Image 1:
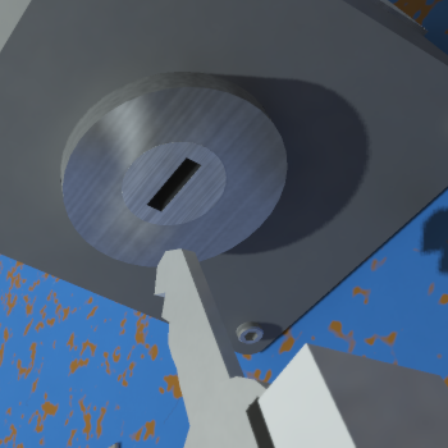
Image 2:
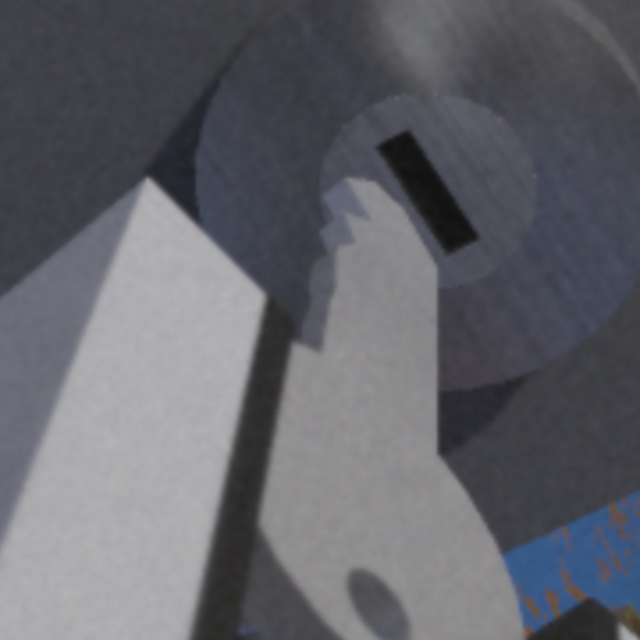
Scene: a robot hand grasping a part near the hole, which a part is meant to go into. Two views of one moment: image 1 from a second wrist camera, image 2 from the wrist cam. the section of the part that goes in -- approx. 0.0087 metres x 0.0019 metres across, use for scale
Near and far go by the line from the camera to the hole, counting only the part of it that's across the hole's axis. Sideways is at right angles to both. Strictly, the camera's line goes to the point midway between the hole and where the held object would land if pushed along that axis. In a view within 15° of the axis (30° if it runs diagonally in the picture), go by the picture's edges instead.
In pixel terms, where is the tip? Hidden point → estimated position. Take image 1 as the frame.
(168, 260)
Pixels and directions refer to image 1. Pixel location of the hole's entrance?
(173, 185)
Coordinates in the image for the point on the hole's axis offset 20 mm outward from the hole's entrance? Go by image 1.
(209, 287)
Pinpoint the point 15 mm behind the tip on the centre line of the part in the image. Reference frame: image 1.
(197, 347)
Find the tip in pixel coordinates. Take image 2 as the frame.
(378, 204)
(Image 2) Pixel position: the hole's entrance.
(428, 193)
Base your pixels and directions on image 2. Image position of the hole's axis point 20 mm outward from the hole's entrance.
(417, 345)
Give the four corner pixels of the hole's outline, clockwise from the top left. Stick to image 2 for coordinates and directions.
(374, 146), (408, 128), (480, 238), (446, 255)
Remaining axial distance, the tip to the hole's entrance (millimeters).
10.6 mm
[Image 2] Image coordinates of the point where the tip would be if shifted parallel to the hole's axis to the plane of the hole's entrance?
(387, 134)
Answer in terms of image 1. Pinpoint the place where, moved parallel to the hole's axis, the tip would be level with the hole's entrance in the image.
(153, 210)
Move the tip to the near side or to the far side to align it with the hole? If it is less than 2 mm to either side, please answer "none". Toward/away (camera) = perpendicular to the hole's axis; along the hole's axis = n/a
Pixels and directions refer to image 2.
Far side
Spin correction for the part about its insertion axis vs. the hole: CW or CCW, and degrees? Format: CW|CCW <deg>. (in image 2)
CW 11
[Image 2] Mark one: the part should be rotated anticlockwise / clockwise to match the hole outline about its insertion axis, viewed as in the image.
clockwise
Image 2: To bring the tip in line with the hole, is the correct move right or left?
Right
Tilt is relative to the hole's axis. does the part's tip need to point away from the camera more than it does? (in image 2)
yes
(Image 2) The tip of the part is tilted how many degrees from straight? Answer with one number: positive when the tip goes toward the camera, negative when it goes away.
+2°
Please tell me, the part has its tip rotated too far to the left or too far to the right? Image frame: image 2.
Too far to the left.
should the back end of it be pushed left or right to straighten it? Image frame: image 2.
left
